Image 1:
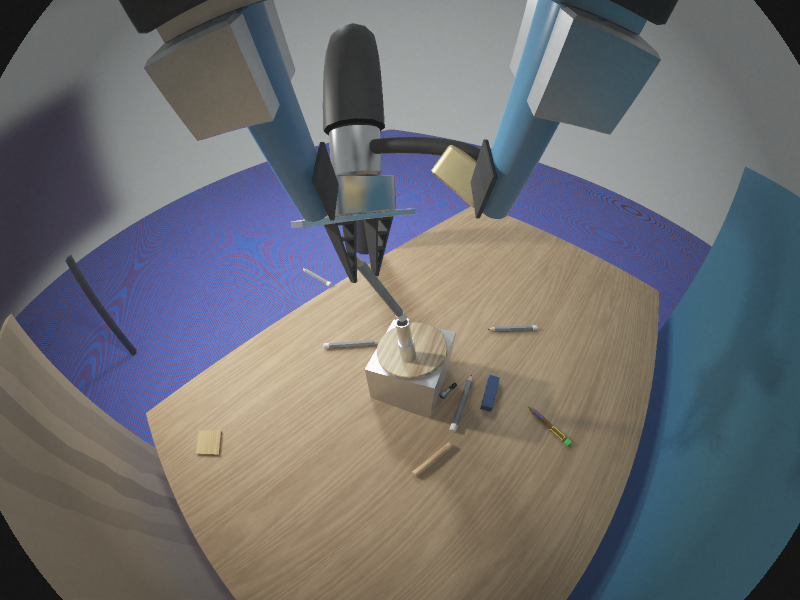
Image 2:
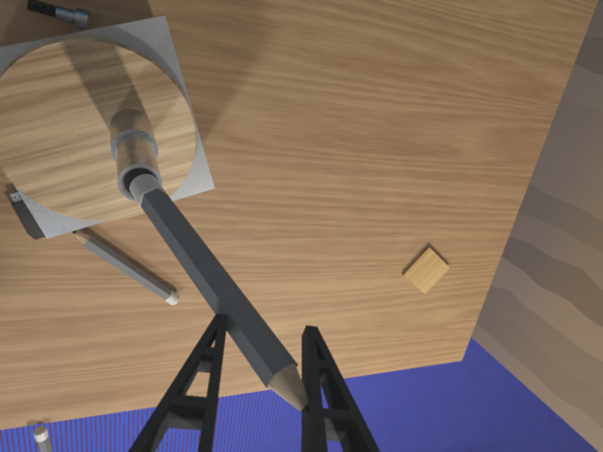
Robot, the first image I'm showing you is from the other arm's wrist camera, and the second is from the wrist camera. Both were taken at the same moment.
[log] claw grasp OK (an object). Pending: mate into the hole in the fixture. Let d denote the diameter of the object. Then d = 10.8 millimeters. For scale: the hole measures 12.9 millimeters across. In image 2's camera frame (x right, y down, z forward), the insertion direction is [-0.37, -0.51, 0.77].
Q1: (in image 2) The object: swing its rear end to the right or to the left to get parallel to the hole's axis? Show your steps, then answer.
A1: Leading end at (142, 184)
50 mm back along its center line: (203, 267)
If it were straight, that would be at (155, 256)
The difference has a component of 47.3 px to the right
At about 3.31 px/mm, that's 47.3 / 3.31 = 14.3 mm
Its rear end leans asin(14.3 / 50) = 17° that way, so its leading end points to the left
Final answer: left

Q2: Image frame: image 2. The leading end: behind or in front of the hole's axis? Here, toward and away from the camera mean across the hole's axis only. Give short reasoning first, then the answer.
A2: Image 2: leading end at (142, 184), hole at (140, 183)
Image 1: leading end at (403, 318), hole at (402, 322)
Let g be the gap along the axis, d the offset away from image 2's camera, and s the offset to the right in image 2
s ≈ 0.7 mm
In image 2 it looks 0.5 mm out along the axis: 0.44 g + 0.9 d = 0.5
In image 1 it looks 4.1 mm out along the axis: 0.71 g + 0.46 d - 0.53 s = 4.1
Solving: g = 8.7 mm, d = -3.7 mm
Final answer: in front

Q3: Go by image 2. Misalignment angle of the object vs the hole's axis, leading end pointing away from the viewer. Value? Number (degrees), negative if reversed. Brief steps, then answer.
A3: Leading end at (142, 184)
50 mm back along its center line: (203, 267)
If it were straight, that would be at (155, 256)
The difference has a component of 25.2 px away from the viewer
At about 2.55 px/mm, that's 25.2 / 2.55 = 9.9 mm
Its rear end leans asin(9.9 / 50) = 11° that way, so its leading end points toward the viewer
Final answer: -11
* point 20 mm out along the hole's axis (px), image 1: (400, 310)
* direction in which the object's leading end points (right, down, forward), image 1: [0.44, 0.60, 0.67]
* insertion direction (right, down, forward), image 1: [0.13, 0.77, 0.63]
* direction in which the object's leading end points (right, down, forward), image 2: [-0.60, -0.60, 0.52]
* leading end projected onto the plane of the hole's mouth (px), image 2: (140, 175)
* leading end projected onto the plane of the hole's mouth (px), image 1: (404, 323)

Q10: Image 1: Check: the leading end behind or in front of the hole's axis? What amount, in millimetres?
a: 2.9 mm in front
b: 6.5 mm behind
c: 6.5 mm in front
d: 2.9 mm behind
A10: a

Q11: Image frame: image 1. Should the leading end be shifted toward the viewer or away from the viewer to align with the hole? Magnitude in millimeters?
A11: 2.9 mm away

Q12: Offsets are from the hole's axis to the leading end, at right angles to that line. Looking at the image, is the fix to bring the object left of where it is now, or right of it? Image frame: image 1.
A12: The fix is to bring it left.
